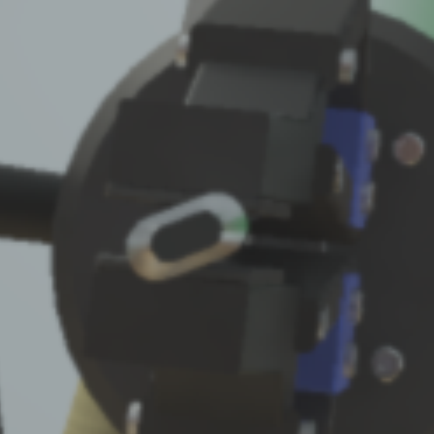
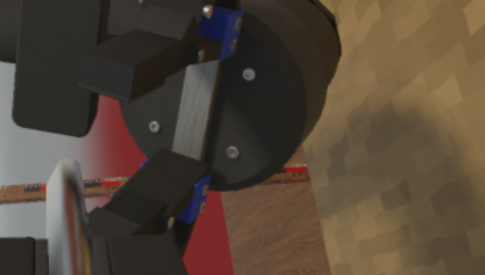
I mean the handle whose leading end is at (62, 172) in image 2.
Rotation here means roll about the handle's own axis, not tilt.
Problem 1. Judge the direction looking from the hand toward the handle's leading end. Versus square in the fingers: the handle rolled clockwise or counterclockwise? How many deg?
Clockwise, 27°
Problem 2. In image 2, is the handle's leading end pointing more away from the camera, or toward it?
Away
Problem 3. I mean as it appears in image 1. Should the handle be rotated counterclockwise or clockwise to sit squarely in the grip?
Clockwise
